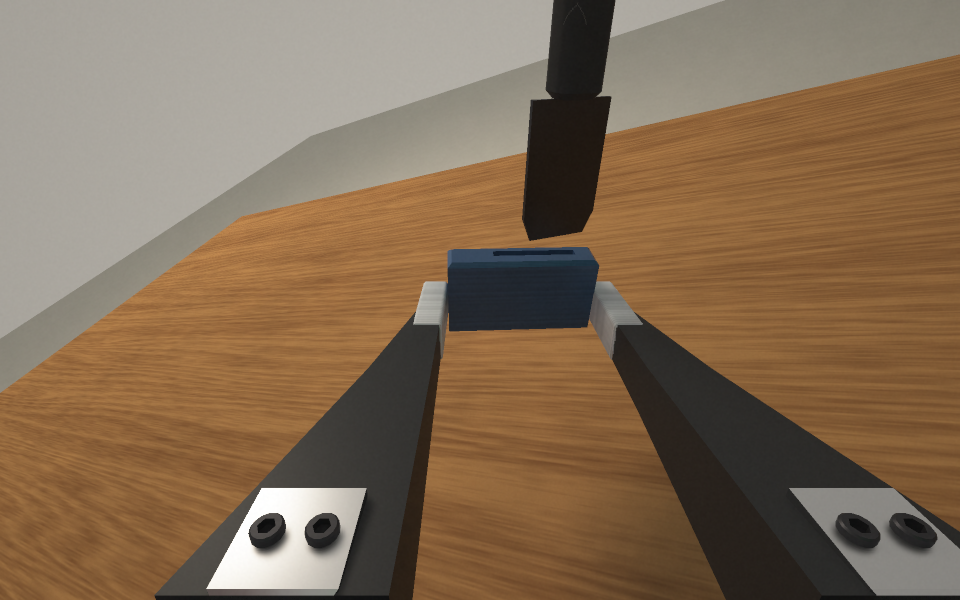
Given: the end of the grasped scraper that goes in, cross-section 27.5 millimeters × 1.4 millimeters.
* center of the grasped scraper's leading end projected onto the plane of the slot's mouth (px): [553, 252]

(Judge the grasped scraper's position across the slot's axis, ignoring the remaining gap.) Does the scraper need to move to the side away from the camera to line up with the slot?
No

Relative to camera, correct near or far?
Near

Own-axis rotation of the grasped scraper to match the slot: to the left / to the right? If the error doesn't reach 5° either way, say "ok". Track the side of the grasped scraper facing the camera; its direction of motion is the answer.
left

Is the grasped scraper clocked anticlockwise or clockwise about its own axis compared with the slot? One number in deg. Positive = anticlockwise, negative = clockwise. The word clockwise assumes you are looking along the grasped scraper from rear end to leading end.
19
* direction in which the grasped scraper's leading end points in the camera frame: [-0.01, 0.85, 0.53]
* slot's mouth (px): [533, 252]
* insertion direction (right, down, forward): [-0.01, 0.83, 0.55]
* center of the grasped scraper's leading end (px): [555, 235]

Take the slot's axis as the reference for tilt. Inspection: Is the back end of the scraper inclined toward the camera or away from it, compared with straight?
The back end is inclined 2° away from the camera.
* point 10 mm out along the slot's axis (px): [536, 227]

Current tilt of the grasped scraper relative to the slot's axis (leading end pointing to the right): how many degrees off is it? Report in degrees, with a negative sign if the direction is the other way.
0
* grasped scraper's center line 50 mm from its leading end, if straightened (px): [575, 79]
